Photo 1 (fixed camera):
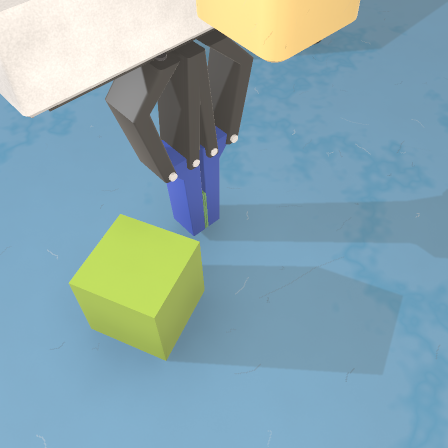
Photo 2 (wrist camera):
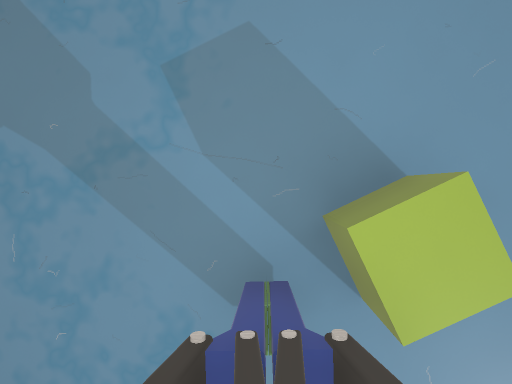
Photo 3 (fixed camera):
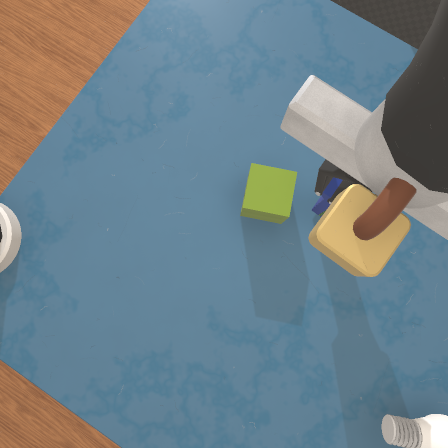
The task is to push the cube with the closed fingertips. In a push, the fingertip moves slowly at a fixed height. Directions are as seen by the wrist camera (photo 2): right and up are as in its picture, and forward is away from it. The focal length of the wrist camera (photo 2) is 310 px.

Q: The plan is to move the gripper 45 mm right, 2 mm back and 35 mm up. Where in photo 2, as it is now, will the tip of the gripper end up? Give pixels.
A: (358, 232)

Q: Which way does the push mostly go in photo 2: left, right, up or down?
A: right

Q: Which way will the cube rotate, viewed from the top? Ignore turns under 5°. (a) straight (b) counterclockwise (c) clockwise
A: c

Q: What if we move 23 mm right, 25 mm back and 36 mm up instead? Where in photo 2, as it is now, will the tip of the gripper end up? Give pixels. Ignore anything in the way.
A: (323, 236)
